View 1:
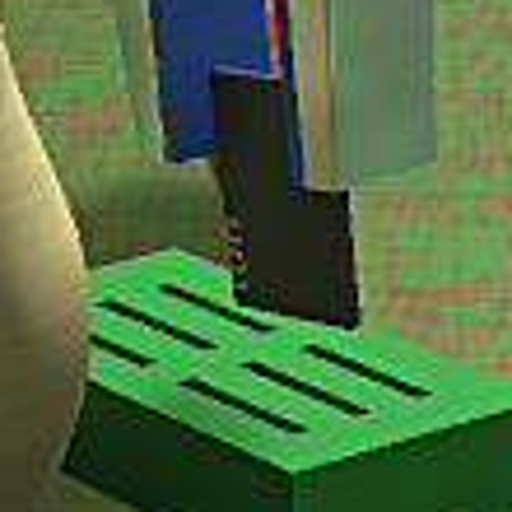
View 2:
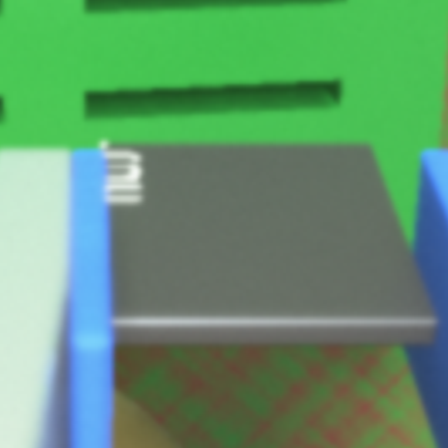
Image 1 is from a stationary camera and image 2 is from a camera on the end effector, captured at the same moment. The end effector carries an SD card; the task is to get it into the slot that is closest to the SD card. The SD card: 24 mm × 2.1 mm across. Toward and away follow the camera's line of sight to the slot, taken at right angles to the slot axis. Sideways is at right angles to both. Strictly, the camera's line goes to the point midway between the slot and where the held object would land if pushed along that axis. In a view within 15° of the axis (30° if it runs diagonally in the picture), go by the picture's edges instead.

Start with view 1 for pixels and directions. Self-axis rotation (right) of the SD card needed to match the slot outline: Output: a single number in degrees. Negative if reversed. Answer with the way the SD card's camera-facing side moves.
0.0
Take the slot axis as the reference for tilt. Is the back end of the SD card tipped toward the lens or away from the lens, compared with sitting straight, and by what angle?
Away from the lens, 4.1°
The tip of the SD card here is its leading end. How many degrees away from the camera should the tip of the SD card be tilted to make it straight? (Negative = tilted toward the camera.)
4.1°
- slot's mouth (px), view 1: (303,388)
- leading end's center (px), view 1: (297,316)
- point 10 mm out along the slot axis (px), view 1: (304,316)
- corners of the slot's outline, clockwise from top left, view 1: (237,365), (254,360), (372,411), (355,416)
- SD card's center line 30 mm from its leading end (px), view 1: (273,92)
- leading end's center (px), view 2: (235,152)
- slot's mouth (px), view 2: (213,99)
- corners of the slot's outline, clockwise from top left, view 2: (84,91), (342,79), (340,108), (84,120)
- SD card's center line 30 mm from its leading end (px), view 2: (268,319)
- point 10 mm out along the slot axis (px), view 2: (236,138)
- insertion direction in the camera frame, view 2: [-0.13, -0.40, 0.91]
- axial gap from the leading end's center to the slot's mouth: 10 mm
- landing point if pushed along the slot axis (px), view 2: (212,112)
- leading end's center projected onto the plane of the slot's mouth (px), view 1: (296,390)
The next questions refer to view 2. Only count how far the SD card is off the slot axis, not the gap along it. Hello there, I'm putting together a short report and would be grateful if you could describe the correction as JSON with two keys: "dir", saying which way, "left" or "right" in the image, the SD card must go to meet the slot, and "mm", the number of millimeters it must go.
{"dir": "right", "mm": 1}
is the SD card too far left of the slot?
yes
